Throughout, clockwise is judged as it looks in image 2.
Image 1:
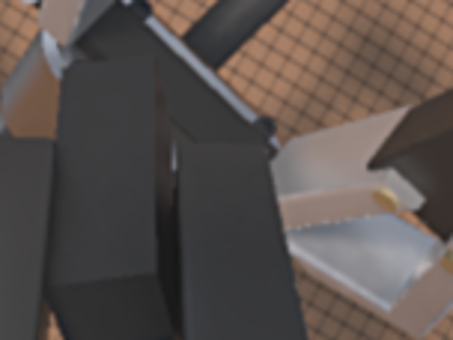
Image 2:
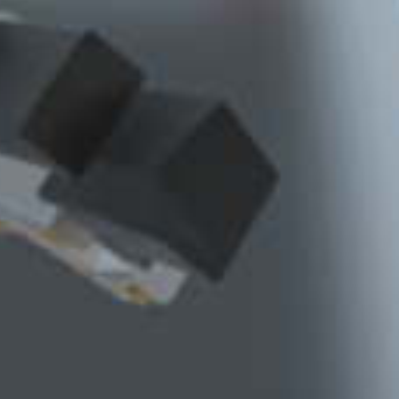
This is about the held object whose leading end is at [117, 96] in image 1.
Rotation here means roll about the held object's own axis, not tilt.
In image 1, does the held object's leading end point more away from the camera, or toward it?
away
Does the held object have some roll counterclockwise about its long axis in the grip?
no
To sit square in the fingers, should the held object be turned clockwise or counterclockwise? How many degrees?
counterclockwise, 14°
